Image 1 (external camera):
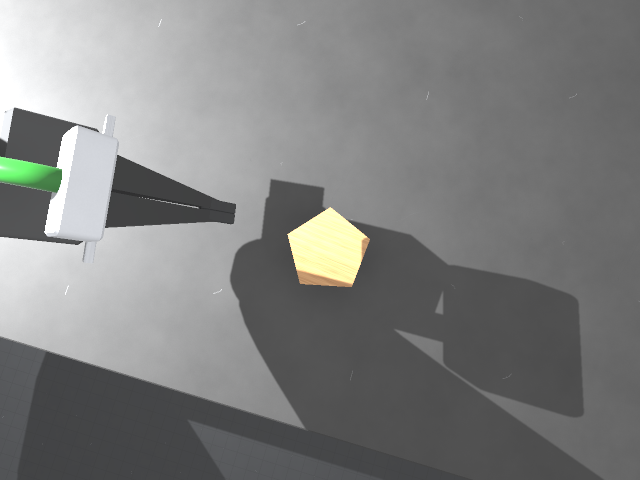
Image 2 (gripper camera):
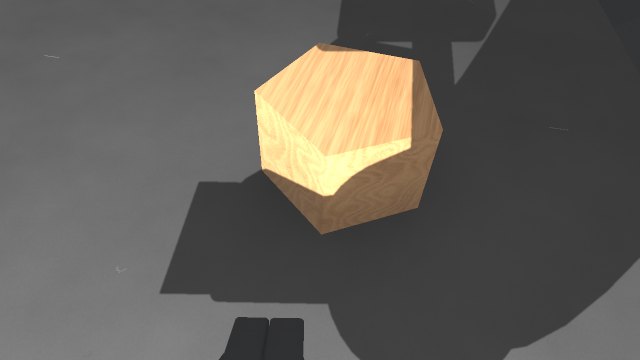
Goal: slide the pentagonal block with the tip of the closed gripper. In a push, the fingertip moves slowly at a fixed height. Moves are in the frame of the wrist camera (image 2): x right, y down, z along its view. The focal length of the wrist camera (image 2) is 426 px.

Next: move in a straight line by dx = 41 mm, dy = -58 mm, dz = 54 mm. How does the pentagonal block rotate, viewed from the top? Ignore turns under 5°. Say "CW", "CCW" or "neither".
CCW

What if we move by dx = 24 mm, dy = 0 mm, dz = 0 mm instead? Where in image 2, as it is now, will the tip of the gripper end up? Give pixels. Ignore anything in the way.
[359, 330]

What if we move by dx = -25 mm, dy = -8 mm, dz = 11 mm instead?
[189, 289]

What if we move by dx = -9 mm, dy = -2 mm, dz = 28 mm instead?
[253, 294]

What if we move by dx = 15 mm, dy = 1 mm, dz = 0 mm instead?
[326, 333]

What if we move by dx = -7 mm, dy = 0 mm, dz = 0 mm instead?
[242, 330]

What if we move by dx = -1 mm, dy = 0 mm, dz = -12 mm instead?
[260, 347]

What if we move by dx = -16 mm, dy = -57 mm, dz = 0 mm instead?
[209, 119]
